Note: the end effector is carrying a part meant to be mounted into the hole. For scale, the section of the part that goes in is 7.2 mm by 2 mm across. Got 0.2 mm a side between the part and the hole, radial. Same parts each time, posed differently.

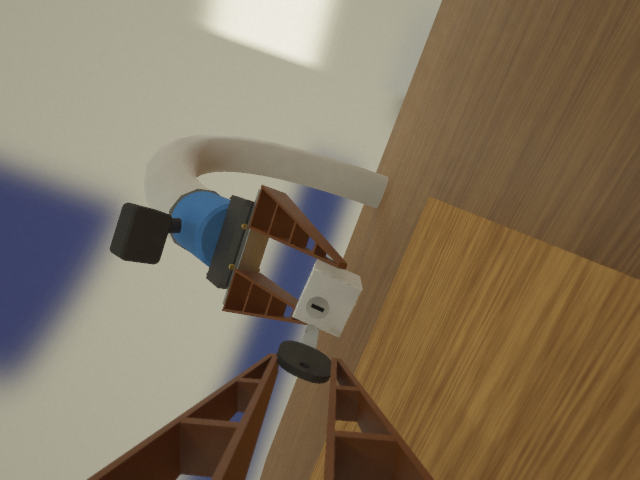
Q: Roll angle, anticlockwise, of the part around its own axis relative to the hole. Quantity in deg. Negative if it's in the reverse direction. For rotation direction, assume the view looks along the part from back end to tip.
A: 2

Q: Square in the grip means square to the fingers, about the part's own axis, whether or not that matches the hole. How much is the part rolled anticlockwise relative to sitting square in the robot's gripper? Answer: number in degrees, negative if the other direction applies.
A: -20

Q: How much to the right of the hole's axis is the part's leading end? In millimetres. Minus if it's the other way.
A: -0.8

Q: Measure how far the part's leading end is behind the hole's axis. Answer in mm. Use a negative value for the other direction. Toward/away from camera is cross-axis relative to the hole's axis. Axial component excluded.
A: 4.7

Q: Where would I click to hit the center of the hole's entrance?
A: [317, 307]

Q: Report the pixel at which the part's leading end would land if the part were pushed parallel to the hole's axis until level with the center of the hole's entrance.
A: [314, 315]

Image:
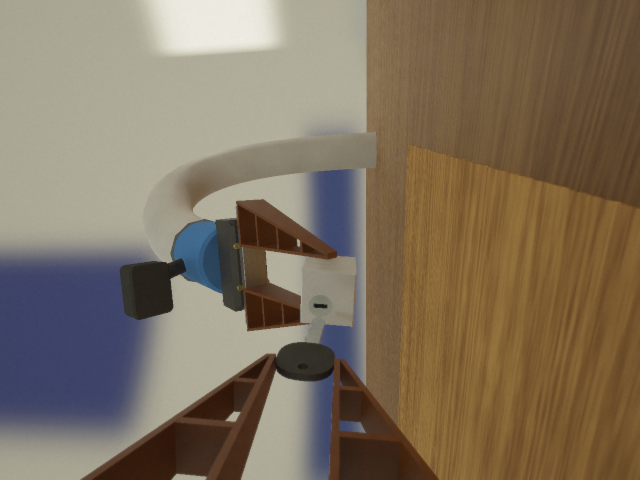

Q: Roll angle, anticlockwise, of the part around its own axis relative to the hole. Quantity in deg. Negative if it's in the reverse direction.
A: 0

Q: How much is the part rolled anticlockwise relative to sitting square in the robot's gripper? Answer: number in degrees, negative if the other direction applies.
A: 0

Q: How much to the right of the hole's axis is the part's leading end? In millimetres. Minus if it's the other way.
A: 0.3

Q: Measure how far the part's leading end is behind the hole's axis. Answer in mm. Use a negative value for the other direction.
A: 1.2

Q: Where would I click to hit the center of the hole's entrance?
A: [320, 306]

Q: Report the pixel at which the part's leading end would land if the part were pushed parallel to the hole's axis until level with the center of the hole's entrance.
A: [320, 308]

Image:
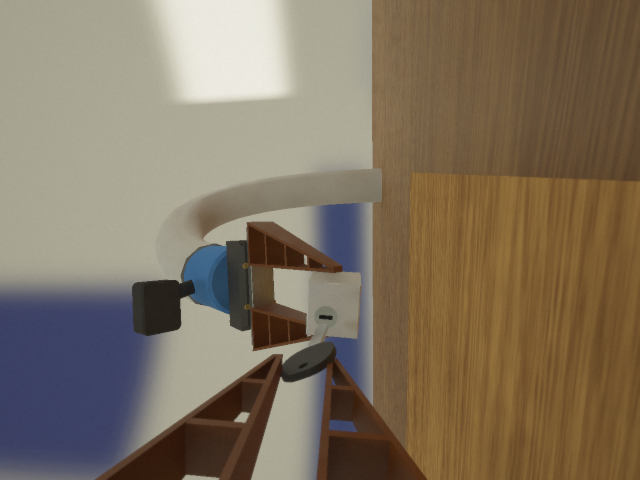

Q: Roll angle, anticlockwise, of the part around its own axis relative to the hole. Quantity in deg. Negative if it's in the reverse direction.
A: 27

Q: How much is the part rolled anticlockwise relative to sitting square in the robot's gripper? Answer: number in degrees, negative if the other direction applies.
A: 27

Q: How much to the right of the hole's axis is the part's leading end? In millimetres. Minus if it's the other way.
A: -0.7

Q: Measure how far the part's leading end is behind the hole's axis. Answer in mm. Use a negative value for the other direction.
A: -1.0

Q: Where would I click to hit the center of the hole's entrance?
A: [325, 317]

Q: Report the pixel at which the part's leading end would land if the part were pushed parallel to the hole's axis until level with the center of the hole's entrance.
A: [325, 315]

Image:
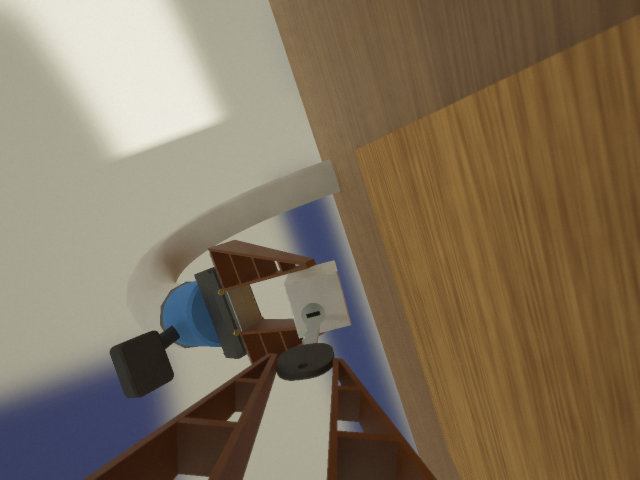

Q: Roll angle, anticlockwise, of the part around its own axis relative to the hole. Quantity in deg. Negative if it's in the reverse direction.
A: -4

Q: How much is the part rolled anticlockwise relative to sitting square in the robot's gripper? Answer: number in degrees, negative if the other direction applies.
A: 13

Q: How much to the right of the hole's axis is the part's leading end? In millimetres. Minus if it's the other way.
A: 0.3

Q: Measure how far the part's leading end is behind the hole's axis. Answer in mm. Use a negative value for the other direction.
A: 1.3

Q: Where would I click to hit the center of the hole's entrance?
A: [313, 314]

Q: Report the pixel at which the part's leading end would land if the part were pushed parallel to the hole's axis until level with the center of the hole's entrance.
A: [313, 316]
